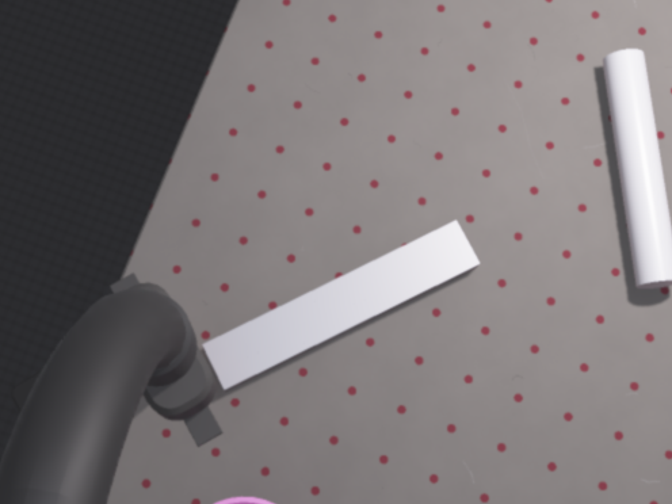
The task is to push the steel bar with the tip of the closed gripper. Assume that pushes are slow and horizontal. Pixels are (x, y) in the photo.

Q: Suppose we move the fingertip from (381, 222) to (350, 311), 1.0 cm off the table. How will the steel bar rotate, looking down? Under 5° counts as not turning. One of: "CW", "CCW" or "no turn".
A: CW
